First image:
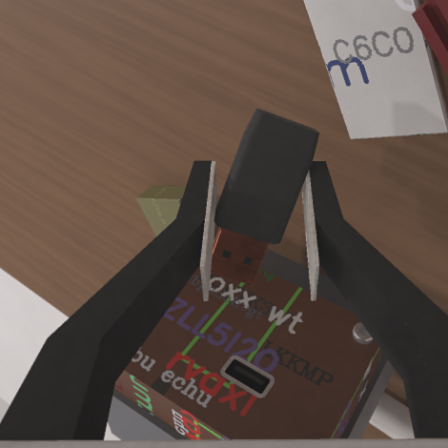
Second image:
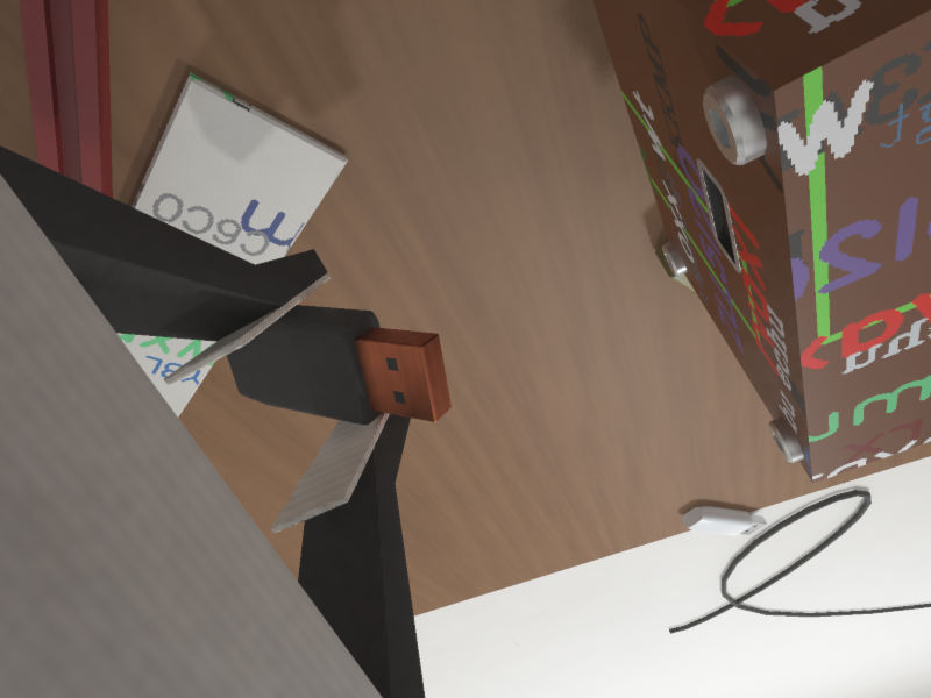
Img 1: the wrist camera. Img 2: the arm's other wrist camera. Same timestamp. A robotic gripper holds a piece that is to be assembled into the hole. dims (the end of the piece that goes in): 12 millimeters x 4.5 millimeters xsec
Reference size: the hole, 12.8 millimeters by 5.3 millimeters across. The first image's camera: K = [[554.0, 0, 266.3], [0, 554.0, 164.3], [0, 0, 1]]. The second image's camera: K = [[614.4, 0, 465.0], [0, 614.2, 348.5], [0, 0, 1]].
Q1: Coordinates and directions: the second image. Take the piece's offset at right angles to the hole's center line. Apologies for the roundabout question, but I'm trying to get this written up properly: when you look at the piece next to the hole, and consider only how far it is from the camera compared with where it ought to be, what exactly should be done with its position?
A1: Move it closer to the camera
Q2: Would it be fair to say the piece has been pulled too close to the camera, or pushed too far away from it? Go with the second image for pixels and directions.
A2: pushed
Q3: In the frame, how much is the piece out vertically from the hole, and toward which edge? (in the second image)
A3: 3 mm, toward the bottom edge
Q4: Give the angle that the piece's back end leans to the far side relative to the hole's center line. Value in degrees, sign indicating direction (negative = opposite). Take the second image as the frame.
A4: 21
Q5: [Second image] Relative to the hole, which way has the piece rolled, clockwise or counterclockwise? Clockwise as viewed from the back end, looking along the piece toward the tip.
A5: counterclockwise
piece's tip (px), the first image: [229, 275]
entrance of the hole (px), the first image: [247, 376]
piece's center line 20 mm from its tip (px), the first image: [257, 200]
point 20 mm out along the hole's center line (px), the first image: [246, 334]
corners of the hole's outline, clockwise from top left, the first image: [234, 358], [271, 379], [261, 394], [223, 372]
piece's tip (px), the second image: [437, 378]
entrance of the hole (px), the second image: [719, 218]
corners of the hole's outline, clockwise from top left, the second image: [701, 165], [721, 192], [736, 266], [717, 239]
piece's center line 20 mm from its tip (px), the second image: [331, 363]
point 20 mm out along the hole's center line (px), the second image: [564, 292]
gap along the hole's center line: 41 mm
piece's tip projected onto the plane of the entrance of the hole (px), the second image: [725, 244]
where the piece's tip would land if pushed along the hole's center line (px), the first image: [233, 368]
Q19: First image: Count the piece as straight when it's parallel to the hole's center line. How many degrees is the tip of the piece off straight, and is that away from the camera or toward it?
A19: 26°, toward the camera
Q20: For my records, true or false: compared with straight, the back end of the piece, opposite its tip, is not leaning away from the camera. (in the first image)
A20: False
